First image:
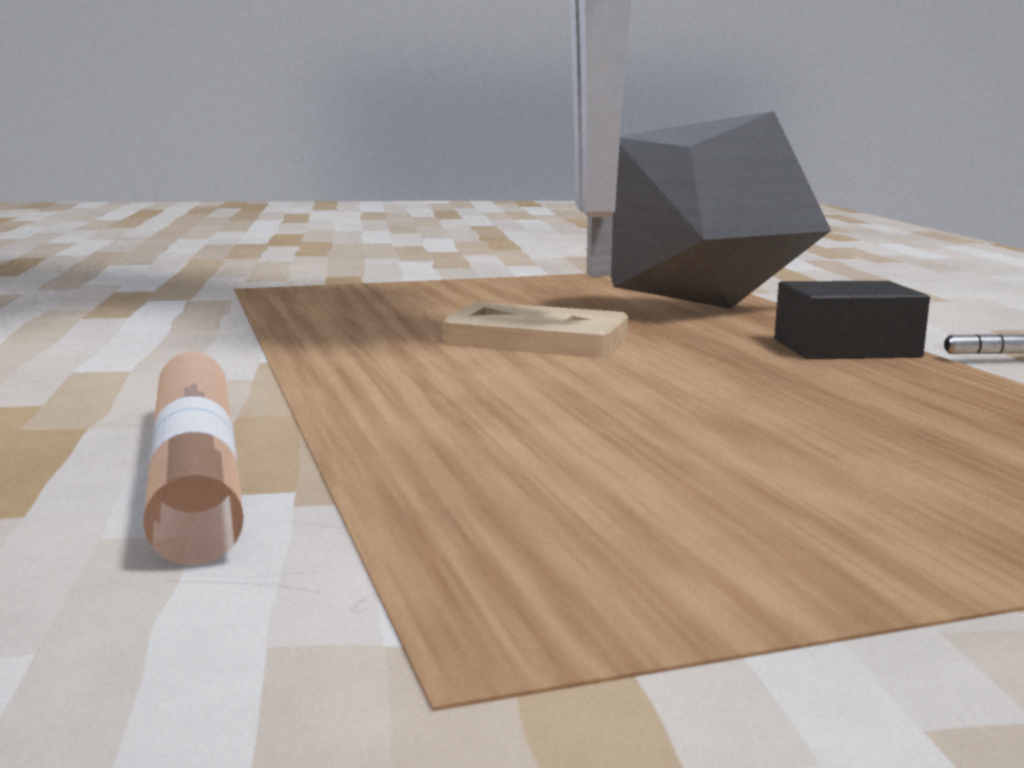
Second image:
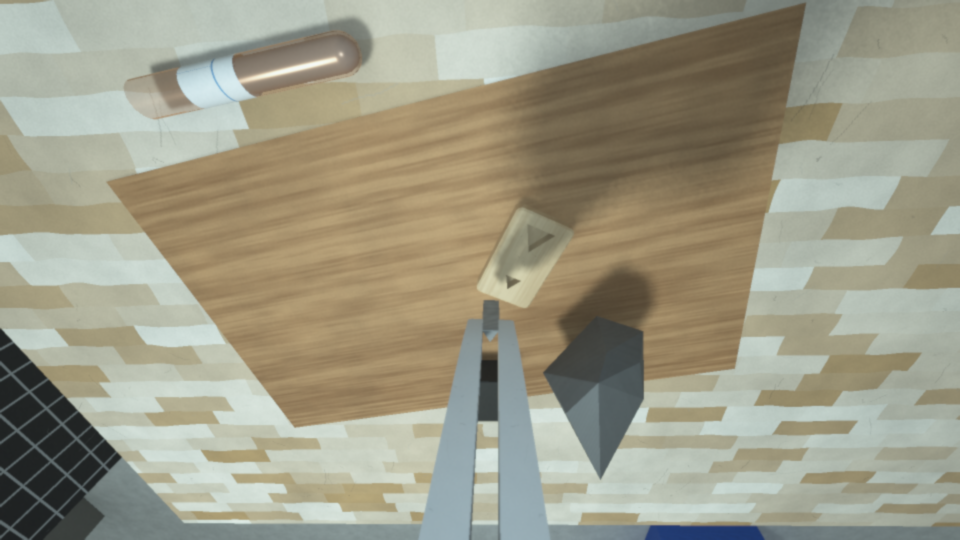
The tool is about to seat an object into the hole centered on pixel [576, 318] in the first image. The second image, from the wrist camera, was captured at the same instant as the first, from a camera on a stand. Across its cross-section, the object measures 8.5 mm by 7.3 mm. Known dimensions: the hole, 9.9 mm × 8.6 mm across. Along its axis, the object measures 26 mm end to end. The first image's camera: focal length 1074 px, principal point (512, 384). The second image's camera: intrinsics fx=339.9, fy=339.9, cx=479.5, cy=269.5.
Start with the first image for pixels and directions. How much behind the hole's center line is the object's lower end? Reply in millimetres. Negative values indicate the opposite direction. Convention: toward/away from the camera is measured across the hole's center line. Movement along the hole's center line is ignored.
-11.0

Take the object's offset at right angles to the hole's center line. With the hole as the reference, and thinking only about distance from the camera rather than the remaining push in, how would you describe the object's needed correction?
Further from the camera

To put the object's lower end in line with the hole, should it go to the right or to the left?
Left

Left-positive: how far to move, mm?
6.0 mm

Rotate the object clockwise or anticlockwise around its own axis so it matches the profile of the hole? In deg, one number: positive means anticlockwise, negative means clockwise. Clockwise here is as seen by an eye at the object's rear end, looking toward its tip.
-23

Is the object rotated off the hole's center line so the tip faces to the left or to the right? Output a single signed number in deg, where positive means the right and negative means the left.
0
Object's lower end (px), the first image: (595, 275)
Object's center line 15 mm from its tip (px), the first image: (597, 229)
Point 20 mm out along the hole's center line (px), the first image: (577, 259)
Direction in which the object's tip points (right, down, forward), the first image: [0.00, 0.96, 0.28]
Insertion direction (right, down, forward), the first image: [-0.01, 0.97, 0.26]
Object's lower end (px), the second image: (491, 303)
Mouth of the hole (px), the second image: (511, 281)
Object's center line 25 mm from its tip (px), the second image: (490, 333)
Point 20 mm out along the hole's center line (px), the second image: (513, 301)
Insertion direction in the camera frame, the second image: [0.02, -0.49, 0.87]
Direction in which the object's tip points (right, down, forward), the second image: [0.04, -0.49, 0.87]
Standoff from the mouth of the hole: 16.4 mm
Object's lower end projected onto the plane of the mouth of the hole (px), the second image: (491, 287)
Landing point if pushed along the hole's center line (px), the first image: (594, 325)
